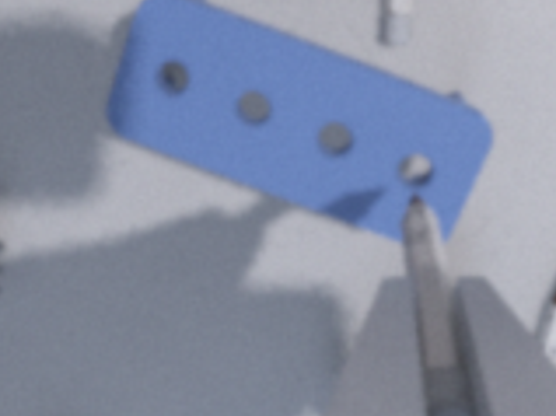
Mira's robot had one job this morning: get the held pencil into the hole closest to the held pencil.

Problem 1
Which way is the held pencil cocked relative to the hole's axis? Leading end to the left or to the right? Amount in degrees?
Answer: 0 degrees
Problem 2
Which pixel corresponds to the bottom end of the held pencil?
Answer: (414, 193)
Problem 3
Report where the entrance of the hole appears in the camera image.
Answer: (415, 171)
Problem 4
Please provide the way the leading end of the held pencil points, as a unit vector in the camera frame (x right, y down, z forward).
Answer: [-0.02, -0.36, 0.93]
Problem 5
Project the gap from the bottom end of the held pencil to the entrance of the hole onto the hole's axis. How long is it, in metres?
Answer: Can't tell exactly at this size: roughly 0.004 to 0.024 m. A closer look would settle it.
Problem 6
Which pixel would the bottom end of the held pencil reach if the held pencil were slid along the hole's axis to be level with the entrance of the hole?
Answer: (411, 174)
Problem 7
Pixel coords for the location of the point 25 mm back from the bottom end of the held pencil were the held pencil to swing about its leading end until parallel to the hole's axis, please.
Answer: (420, 233)
